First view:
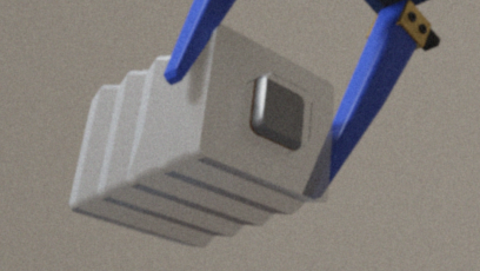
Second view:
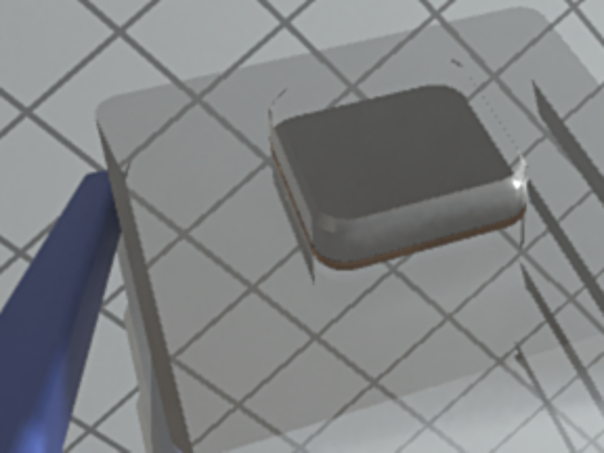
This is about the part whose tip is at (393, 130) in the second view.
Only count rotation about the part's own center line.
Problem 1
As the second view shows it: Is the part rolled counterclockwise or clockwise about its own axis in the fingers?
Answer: counterclockwise

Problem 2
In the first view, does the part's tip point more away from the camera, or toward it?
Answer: toward

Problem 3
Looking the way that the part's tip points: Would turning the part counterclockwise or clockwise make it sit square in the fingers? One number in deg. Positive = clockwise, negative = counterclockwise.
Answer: -20

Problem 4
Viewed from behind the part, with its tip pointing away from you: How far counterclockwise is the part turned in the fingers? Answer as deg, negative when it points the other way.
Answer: -20

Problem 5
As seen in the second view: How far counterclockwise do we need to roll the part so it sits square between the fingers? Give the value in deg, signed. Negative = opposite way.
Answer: -20
